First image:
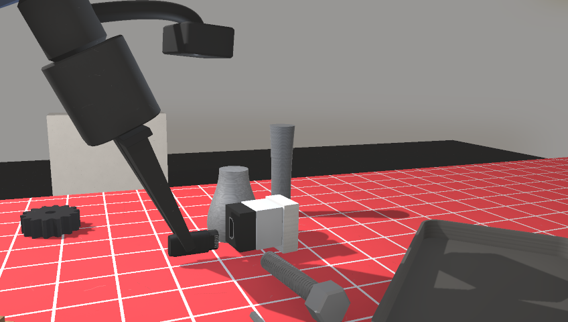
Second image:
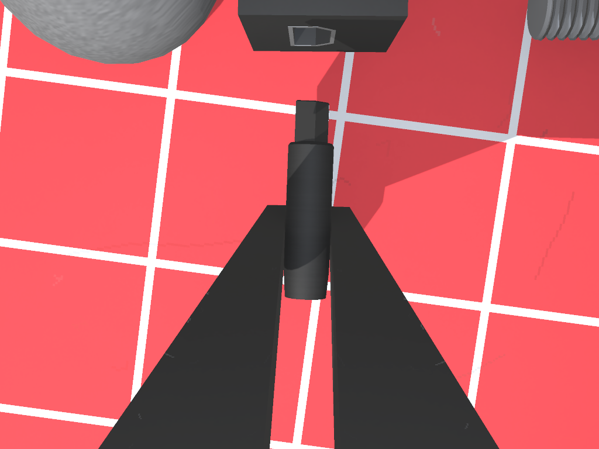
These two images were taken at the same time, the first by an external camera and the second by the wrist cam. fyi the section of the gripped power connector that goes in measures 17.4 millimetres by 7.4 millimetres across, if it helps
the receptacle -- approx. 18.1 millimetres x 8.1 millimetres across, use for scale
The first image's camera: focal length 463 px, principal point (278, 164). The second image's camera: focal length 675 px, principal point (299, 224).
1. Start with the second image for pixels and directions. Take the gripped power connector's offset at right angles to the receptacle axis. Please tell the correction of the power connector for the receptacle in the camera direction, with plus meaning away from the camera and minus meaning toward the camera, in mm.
-8.4 mm

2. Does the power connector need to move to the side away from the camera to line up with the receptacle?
No

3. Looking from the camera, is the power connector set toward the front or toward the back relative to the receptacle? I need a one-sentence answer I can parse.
It is set toward the back.

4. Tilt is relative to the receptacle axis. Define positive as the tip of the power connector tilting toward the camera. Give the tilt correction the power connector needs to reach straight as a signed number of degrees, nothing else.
2

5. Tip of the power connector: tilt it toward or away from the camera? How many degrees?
Toward, 2°

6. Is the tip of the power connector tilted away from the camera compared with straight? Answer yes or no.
yes
